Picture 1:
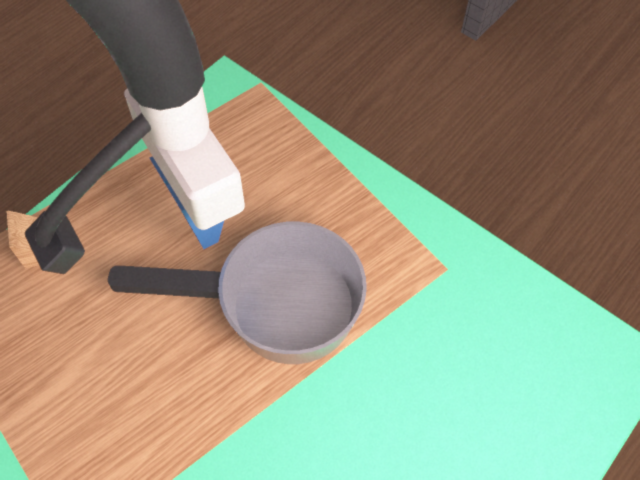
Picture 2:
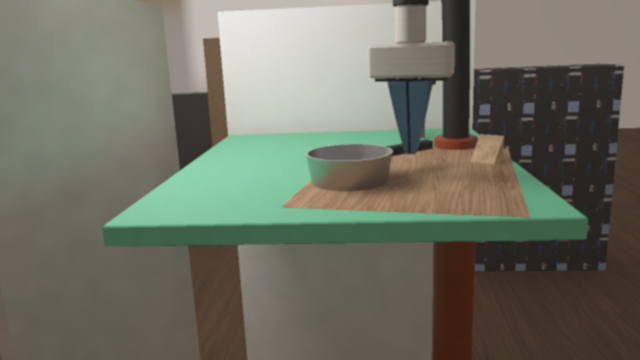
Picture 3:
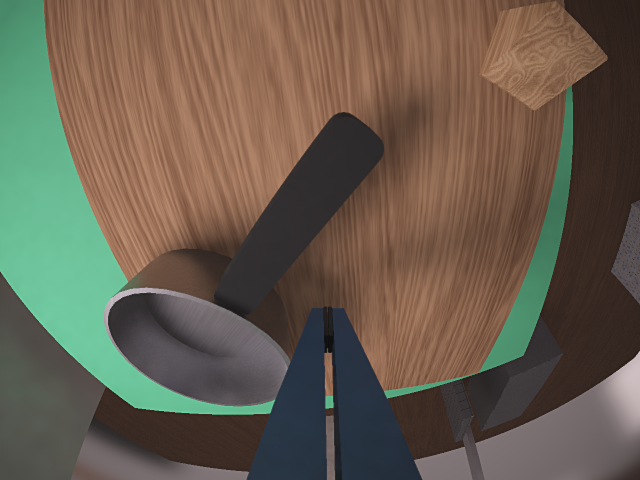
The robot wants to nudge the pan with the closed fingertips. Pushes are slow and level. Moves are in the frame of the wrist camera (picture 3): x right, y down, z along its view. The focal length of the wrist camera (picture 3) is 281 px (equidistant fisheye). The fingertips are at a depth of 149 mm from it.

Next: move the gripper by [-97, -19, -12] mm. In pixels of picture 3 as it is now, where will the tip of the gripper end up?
[152, 280]

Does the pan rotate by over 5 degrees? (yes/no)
yes

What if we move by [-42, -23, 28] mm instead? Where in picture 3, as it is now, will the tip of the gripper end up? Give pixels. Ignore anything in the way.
[260, 268]

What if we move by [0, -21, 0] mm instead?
[326, 278]

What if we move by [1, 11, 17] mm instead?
[328, 326]

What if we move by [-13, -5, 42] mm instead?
[306, 292]

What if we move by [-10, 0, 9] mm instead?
[308, 311]

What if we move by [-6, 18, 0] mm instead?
[316, 346]

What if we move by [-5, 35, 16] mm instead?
[319, 362]

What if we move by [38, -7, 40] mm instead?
[380, 289]
